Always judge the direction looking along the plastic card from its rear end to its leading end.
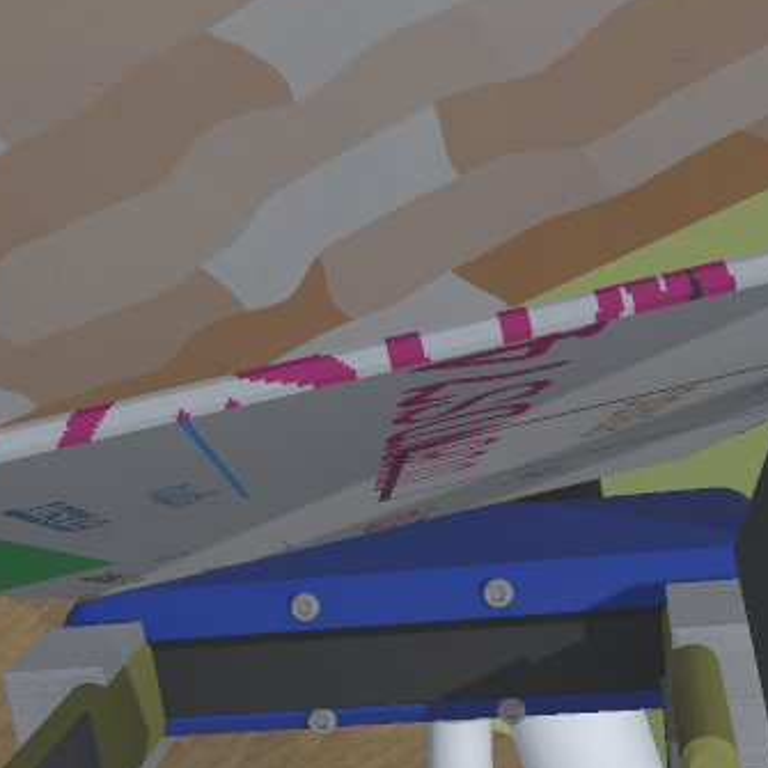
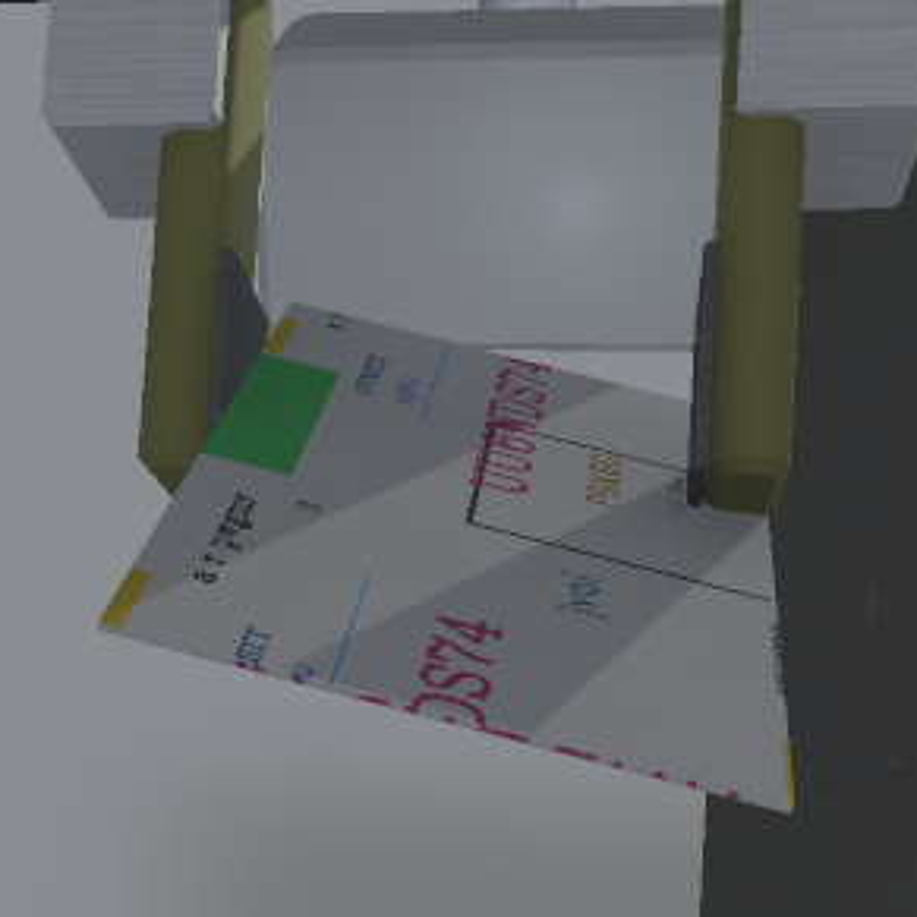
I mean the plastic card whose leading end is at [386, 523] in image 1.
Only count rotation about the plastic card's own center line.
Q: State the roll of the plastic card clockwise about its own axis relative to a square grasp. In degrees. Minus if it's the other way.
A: -14
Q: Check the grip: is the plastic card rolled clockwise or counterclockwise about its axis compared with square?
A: counterclockwise
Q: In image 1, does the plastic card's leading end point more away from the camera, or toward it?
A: away
